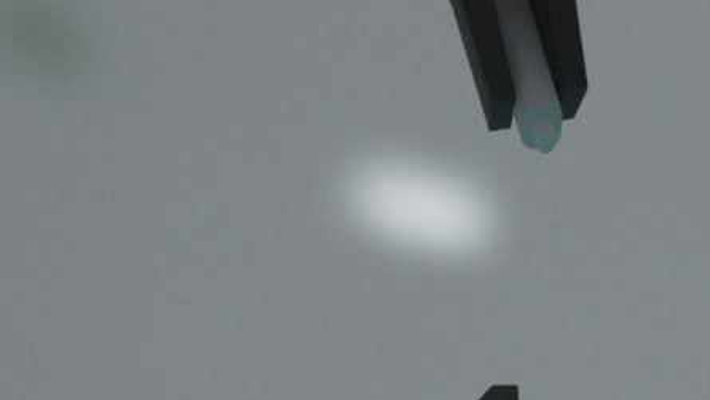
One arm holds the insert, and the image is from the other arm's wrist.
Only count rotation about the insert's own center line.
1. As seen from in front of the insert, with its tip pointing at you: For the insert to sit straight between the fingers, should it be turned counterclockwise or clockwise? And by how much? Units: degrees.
Counterclockwise, 7 deg
